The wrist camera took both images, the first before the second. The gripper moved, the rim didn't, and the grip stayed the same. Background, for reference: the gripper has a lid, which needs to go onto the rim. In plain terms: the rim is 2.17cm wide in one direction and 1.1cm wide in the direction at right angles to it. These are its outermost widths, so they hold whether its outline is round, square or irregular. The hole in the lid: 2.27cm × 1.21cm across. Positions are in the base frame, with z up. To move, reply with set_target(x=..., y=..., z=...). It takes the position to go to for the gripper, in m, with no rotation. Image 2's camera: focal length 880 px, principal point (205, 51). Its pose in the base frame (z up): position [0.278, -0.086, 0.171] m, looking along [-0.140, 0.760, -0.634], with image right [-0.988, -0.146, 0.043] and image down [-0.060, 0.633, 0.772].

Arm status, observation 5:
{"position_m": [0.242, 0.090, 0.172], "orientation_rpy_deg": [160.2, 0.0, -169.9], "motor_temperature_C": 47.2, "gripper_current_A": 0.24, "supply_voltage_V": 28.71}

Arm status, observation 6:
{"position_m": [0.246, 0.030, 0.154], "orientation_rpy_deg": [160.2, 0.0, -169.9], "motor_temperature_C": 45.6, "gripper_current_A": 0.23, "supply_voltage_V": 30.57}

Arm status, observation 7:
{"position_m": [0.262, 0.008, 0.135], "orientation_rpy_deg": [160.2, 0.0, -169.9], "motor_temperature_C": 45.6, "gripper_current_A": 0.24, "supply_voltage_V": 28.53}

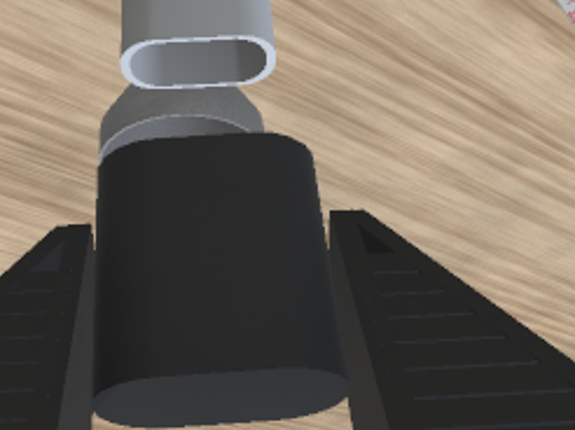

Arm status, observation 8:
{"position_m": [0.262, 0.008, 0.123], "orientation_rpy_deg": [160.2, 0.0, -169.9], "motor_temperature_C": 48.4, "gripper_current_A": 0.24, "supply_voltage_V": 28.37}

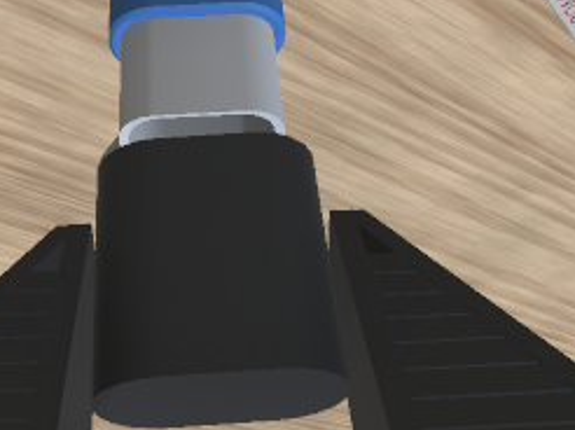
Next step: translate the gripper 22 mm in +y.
set_target(x=0.262, y=0.030, z=0.123)
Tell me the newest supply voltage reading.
28.37 V
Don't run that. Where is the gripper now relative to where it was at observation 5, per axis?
[0.020, -0.082, -0.049]
